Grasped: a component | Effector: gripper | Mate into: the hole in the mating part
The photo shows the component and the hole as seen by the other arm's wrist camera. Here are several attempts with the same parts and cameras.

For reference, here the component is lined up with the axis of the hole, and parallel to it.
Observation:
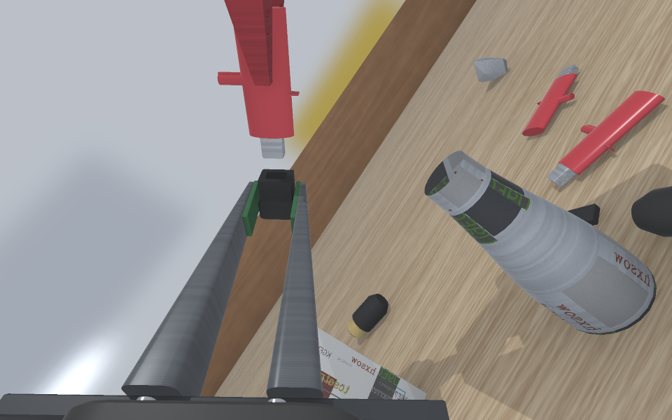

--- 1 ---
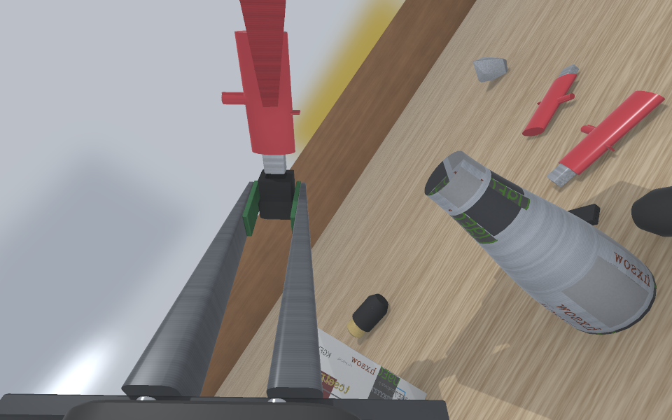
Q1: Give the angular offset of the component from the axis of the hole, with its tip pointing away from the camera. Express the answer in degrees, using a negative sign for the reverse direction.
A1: 0
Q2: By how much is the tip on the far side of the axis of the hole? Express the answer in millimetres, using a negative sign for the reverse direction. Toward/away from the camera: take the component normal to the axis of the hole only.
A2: 0.0
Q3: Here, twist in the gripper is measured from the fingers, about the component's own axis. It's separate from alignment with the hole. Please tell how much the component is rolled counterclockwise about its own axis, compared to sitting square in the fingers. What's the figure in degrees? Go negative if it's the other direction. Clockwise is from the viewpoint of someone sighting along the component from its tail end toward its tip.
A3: -13
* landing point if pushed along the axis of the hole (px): (276, 175)
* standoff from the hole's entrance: 2.8 mm

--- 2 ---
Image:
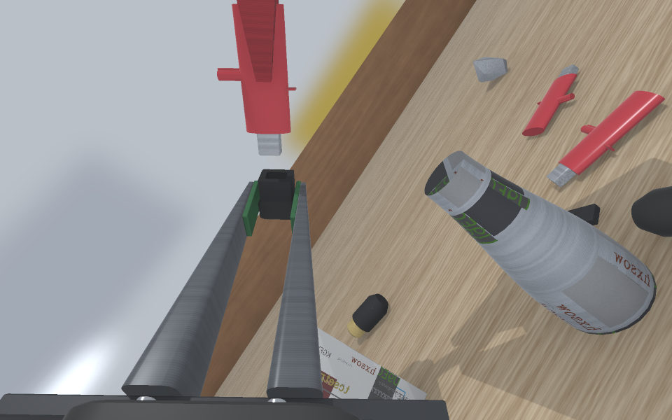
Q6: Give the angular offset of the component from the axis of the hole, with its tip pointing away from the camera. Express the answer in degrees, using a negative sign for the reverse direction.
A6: -8
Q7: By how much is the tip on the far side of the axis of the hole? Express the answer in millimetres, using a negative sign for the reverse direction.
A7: 0.4
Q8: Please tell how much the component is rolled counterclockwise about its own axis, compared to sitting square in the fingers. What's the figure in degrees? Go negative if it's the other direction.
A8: -8
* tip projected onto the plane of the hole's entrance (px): (273, 175)
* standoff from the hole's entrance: 12.3 mm

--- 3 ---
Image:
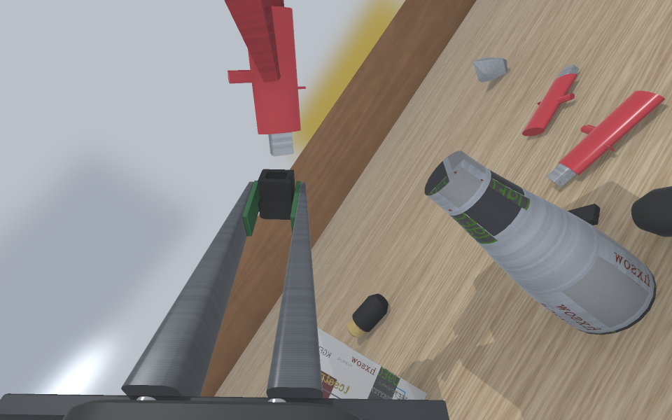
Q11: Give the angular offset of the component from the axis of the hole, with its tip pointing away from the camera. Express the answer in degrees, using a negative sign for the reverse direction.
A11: -13
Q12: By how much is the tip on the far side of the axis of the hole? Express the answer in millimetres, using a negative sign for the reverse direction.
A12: 0.3
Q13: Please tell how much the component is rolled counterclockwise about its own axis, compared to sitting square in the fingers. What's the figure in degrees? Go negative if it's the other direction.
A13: 27
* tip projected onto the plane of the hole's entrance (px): (283, 174)
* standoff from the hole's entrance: 11.7 mm

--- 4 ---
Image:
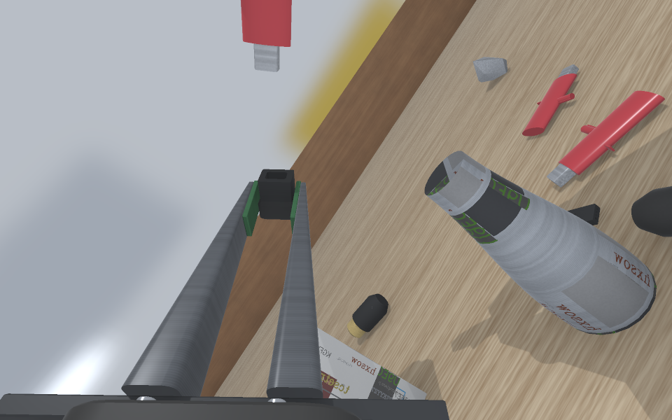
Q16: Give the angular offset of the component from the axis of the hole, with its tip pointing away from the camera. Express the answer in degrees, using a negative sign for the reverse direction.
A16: 0
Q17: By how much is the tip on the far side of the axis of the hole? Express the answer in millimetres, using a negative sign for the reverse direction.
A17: 13.0
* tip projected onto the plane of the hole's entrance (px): (277, 163)
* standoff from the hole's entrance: 49.1 mm

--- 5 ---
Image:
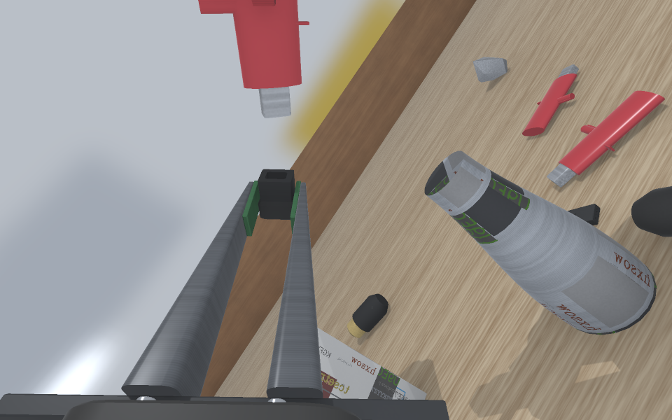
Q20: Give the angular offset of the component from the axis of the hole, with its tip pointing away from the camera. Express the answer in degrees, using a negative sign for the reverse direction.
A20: -2
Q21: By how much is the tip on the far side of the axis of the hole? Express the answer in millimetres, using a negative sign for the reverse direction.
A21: -25.5
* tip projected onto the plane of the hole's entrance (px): (284, 201)
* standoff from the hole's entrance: 40.8 mm

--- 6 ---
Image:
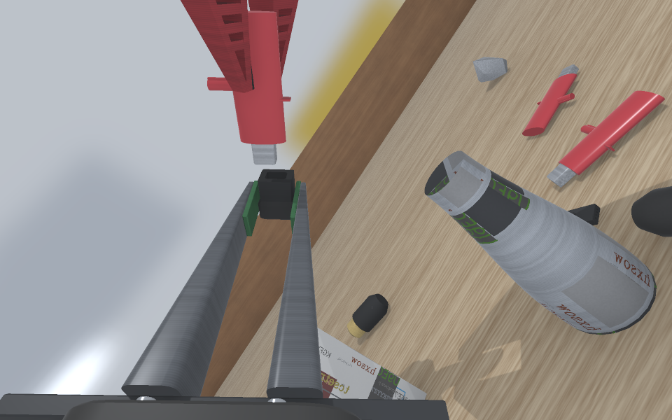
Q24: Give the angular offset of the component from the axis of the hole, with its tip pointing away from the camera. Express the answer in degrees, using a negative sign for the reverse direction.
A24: 0
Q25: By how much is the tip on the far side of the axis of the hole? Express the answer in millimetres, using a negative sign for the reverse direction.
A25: -3.4
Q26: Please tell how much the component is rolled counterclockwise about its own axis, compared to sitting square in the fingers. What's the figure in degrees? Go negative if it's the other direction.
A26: 29
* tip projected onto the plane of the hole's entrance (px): (268, 179)
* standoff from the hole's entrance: 10.1 mm

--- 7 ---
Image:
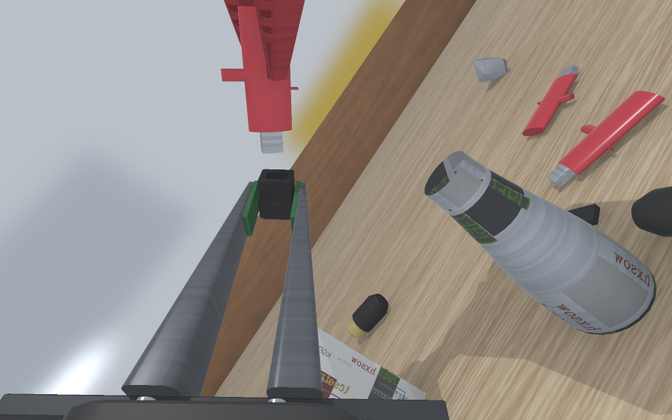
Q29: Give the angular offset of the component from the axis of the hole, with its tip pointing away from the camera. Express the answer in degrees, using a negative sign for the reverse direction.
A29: -8
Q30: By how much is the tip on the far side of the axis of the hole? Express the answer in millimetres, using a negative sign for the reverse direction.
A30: 6.5
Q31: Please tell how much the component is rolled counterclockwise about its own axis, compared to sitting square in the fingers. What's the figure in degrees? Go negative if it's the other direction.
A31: -21
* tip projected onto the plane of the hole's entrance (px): (274, 169)
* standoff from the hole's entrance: 10.7 mm
